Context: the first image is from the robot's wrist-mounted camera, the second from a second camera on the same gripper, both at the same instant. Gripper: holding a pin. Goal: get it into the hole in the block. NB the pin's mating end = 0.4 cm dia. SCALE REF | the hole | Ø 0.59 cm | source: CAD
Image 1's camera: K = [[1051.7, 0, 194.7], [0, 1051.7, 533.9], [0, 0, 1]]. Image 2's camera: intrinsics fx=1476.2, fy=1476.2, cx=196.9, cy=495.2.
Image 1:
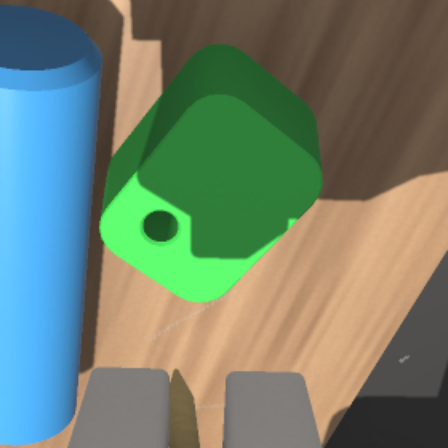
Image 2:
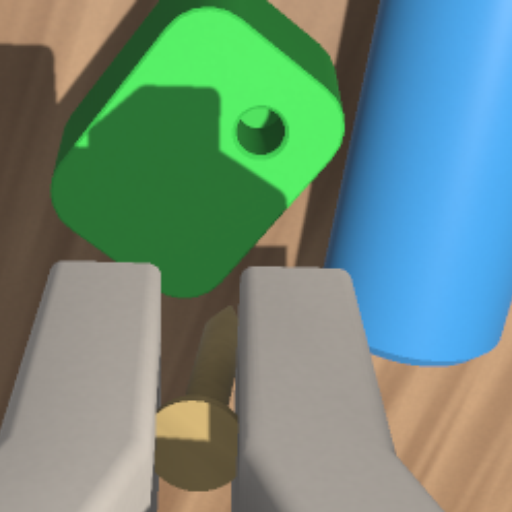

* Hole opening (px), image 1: [160, 228]
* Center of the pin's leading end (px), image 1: [176, 370]
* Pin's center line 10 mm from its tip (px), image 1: [181, 421]
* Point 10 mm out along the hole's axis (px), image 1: [158, 262]
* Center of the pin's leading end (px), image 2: [230, 308]
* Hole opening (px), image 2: [260, 133]
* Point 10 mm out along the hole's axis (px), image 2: [262, 164]
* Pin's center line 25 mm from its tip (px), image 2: [200, 426]
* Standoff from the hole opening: 40.3 mm
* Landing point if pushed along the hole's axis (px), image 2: [228, 157]
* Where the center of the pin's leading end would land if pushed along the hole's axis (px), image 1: [183, 211]

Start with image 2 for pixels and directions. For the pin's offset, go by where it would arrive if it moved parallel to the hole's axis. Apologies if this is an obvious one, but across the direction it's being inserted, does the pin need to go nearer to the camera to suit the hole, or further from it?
nearer

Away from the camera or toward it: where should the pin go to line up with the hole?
Toward it

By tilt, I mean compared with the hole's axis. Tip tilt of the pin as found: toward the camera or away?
As found, the tip is tilted 3° away from the camera.

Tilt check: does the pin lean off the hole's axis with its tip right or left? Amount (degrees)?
Right, 6 degrees

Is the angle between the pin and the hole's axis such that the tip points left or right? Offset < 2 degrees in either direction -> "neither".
Right

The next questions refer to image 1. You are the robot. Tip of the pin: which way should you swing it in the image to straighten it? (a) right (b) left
a

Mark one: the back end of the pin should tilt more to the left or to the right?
left

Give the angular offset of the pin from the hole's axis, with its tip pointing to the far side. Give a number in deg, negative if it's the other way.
-3

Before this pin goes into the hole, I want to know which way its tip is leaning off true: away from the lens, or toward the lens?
Toward the lens
